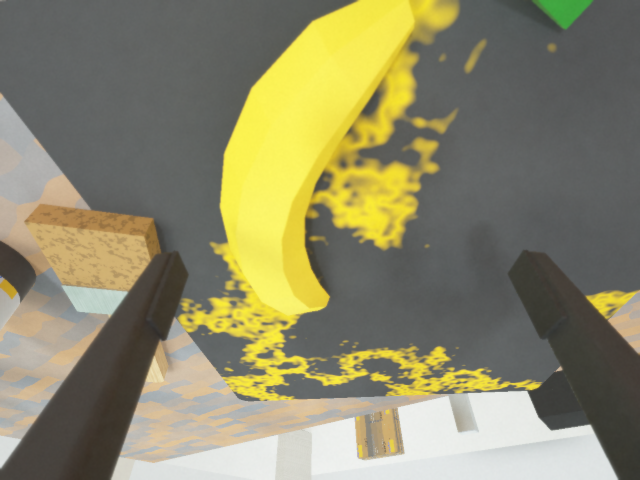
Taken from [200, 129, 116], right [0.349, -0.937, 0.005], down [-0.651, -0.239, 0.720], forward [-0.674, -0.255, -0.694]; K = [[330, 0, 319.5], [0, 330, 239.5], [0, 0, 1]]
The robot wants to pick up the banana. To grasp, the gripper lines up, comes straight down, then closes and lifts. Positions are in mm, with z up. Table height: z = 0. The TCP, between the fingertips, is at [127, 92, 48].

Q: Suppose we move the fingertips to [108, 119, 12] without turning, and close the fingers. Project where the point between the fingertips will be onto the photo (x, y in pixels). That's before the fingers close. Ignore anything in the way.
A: [263, 209]

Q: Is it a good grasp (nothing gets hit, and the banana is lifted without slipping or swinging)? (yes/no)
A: yes

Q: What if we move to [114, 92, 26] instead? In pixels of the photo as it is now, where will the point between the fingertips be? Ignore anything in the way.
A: [331, 240]

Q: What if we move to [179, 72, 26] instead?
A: [484, 103]

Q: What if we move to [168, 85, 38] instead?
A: [432, 145]

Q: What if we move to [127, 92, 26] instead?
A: [345, 216]

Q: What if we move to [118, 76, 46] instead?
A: [378, 283]

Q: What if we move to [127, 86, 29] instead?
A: [359, 225]

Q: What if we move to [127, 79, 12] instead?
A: [371, 200]
